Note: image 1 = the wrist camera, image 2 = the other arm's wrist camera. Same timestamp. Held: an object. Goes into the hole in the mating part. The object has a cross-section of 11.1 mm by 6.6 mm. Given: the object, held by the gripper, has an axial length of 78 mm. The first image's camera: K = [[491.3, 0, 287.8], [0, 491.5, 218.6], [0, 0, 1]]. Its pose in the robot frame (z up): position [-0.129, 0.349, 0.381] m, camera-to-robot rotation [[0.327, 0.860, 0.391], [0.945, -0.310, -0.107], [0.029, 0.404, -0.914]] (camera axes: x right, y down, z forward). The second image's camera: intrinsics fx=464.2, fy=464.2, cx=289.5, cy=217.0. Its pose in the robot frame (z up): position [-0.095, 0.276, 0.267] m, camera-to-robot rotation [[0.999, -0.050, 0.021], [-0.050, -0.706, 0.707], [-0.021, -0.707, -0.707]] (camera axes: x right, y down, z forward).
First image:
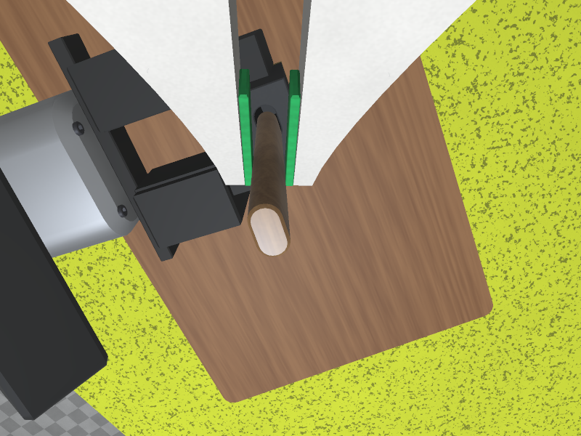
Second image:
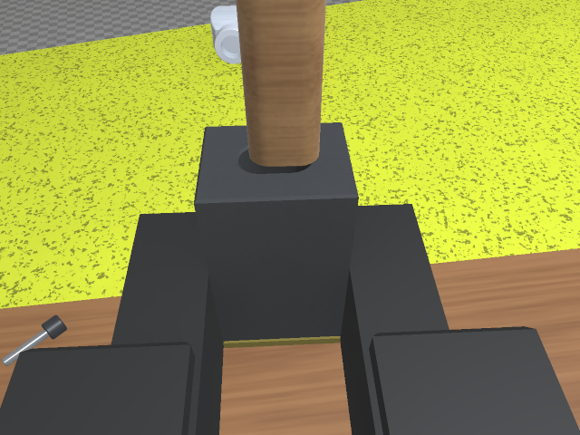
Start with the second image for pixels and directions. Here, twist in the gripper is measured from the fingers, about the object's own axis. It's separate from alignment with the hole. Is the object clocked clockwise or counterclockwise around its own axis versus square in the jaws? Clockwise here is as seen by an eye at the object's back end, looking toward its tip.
counterclockwise

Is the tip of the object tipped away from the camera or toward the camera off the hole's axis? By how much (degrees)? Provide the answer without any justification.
0.0 deg

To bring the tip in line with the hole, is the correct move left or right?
left

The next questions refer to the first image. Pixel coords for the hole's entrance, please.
(267, 123)

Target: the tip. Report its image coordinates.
(269, 127)

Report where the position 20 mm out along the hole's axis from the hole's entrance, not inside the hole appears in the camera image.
(267, 140)

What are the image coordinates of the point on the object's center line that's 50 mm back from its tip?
(269, 180)

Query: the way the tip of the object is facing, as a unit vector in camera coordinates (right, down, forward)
[-0.03, -0.42, 0.91]

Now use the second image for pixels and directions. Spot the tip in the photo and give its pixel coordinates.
(284, 156)

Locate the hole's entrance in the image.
(275, 157)

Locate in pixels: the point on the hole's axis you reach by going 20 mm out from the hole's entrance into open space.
(270, 34)

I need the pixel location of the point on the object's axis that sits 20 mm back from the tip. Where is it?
(281, 32)

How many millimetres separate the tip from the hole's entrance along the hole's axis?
0.2 mm

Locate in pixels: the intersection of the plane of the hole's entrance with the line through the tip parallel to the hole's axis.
(284, 157)

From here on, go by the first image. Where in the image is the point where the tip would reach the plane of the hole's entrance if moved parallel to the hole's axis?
(269, 127)
